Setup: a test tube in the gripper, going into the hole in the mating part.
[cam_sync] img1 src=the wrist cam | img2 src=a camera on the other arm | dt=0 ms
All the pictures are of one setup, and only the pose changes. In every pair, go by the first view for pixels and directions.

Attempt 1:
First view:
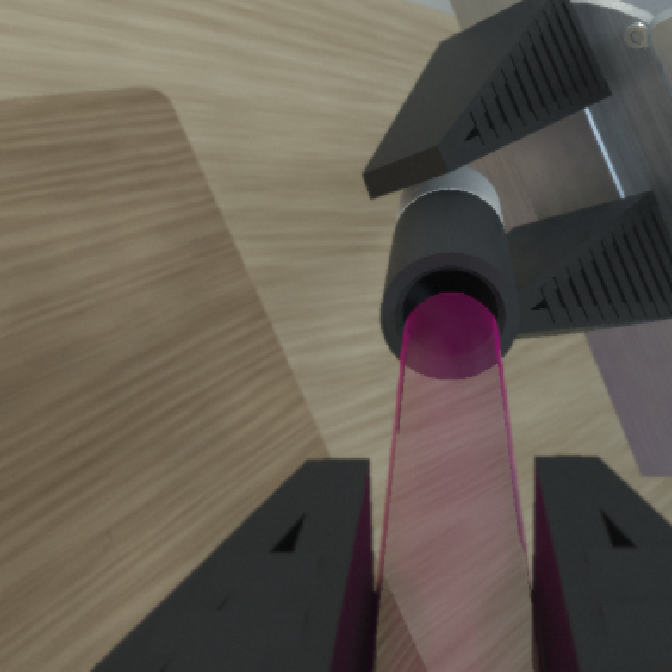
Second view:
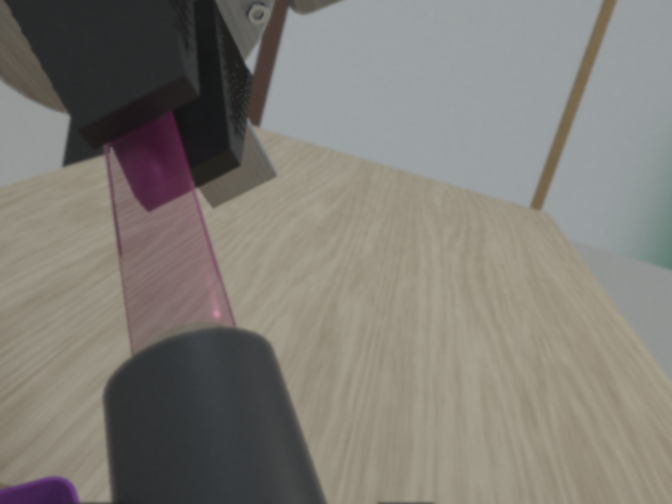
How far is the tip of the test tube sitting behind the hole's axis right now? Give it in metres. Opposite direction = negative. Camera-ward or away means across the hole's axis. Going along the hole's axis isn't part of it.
0.000
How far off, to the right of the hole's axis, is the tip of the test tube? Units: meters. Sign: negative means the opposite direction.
0.000
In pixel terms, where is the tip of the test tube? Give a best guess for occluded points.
[450, 331]
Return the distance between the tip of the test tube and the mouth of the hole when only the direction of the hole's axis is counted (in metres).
0.003

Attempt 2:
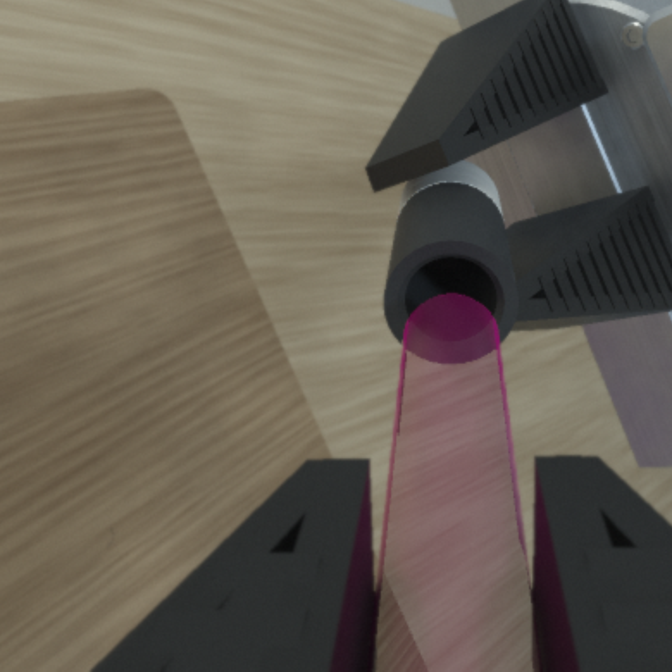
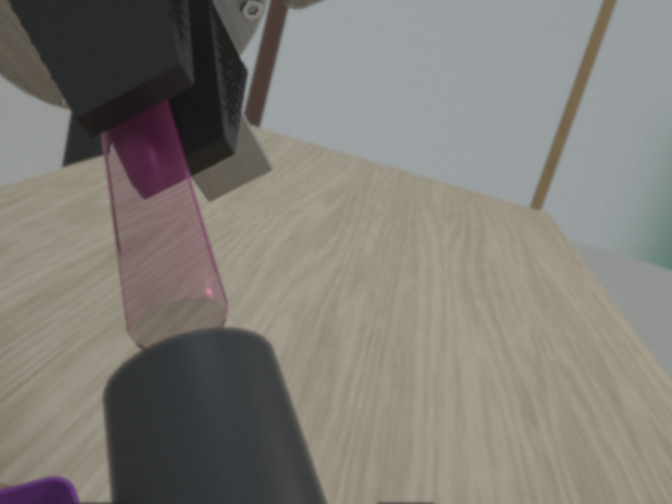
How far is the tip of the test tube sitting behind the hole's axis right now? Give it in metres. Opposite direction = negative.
0.000
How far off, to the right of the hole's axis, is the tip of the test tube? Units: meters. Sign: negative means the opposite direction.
0.000
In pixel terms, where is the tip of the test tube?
[451, 332]
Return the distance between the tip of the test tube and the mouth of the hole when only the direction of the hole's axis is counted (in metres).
0.006

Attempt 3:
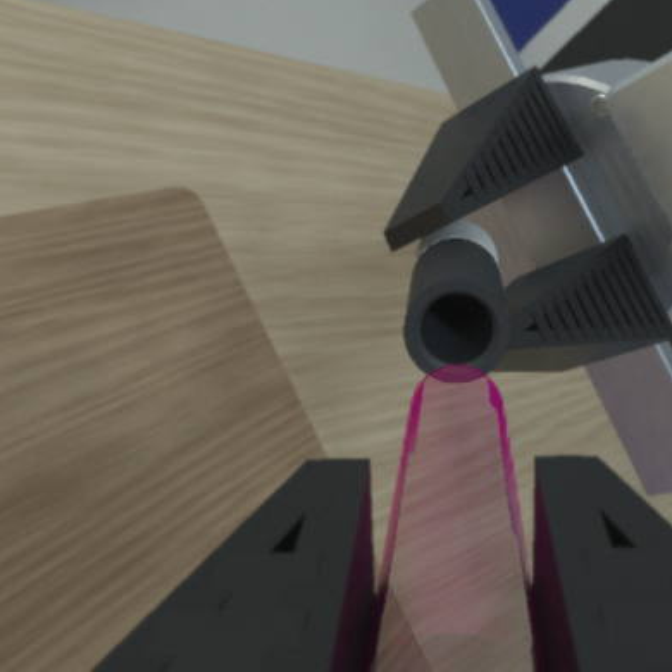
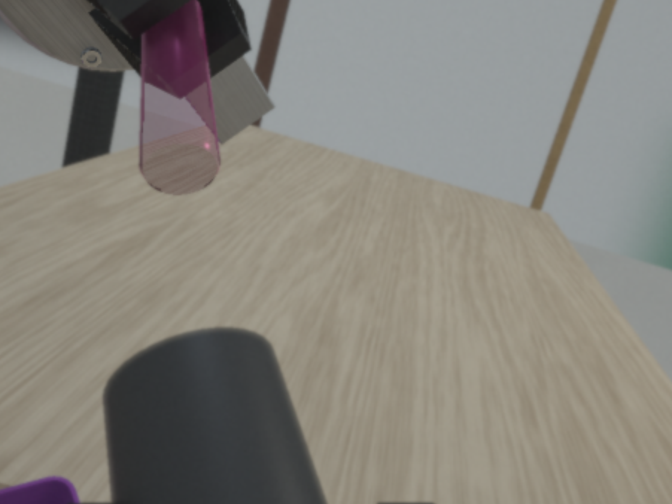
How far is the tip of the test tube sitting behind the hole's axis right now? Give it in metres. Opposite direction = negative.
-0.004
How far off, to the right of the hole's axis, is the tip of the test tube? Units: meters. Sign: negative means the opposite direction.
0.000
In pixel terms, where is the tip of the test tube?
[457, 410]
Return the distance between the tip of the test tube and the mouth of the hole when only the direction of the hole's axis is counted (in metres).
0.026
